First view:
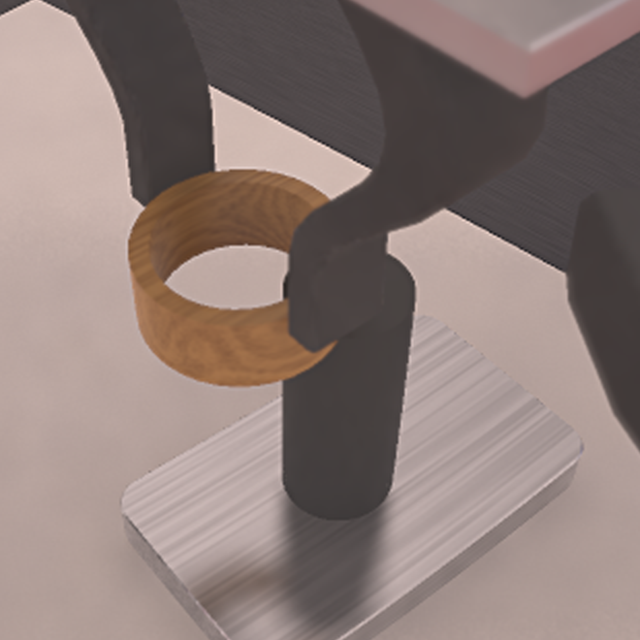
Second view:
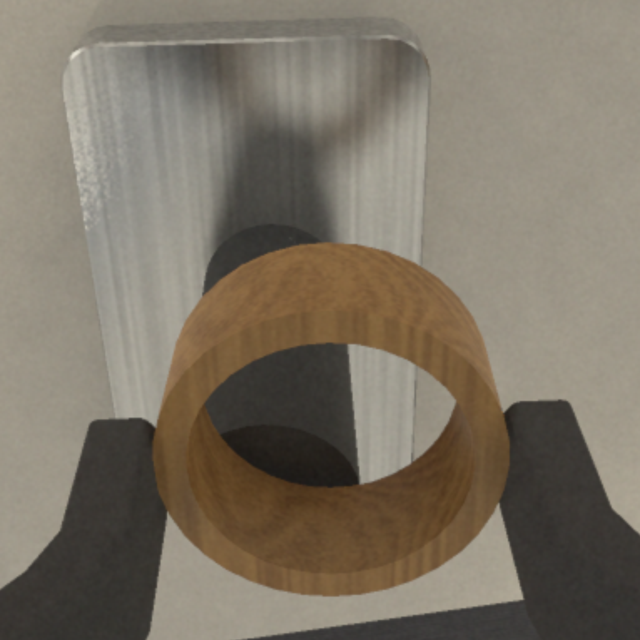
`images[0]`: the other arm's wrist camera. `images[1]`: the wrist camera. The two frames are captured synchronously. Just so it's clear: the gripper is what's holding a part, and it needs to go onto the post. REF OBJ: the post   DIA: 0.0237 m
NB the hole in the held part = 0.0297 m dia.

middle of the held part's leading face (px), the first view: (242, 305)
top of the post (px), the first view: (349, 288)
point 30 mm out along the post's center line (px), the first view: (356, 153)
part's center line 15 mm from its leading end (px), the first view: (239, 243)
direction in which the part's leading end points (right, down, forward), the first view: [0.07, 0.75, 0.66]
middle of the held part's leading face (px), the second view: (329, 386)
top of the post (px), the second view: (267, 500)
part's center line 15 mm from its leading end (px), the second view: (330, 465)
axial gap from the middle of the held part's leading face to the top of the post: 0.8 mm
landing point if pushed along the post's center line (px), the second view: (329, 382)
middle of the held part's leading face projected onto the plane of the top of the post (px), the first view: (242, 308)

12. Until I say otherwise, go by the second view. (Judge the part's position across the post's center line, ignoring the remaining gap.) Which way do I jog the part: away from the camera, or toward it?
away

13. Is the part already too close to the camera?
Yes

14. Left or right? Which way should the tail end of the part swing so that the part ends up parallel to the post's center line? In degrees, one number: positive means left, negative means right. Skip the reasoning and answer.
-1.6

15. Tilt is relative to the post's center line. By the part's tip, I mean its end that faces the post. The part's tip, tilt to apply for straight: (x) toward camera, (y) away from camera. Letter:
x

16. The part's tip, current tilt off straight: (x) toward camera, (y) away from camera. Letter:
y
